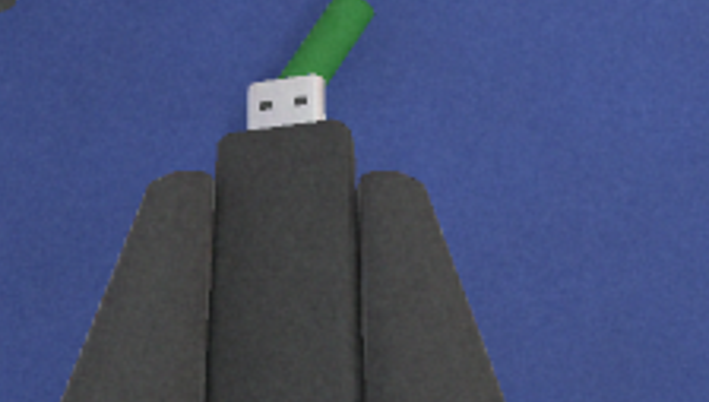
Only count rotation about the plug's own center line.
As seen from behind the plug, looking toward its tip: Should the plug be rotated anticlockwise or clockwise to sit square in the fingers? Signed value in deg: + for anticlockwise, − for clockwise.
-12
